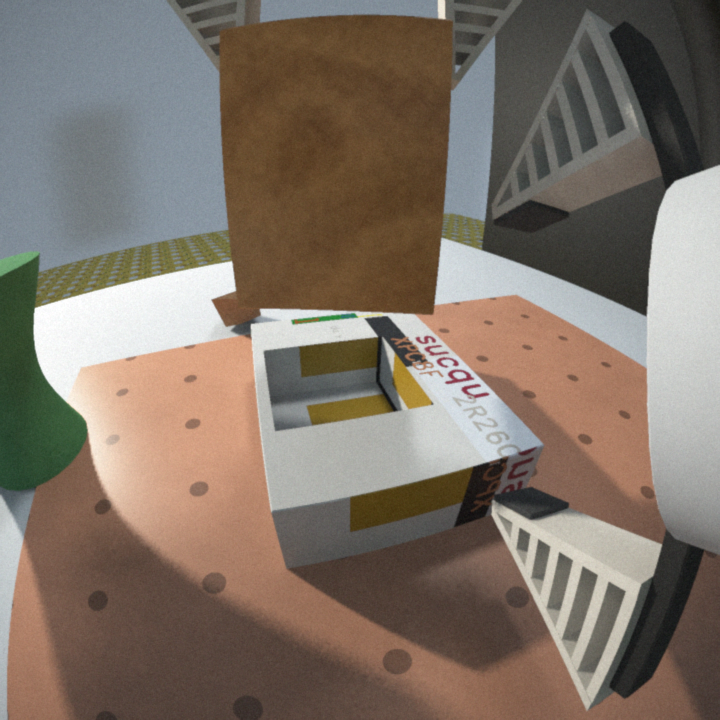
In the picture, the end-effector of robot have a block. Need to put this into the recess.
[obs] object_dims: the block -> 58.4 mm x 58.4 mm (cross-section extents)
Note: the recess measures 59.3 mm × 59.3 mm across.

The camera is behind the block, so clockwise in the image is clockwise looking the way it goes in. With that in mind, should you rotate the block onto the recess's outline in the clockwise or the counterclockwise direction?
Rotate it in the counterclockwise direction.

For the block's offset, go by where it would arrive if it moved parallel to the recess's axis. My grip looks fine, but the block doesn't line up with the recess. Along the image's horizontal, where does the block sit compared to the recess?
To the right of it.

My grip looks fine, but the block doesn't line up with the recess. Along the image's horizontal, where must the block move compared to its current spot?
To the left of it.

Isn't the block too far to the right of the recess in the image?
Yes

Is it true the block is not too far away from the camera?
Yes

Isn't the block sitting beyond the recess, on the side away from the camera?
No

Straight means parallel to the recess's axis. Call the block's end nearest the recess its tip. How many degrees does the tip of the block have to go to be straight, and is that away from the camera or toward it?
3°, toward the camera
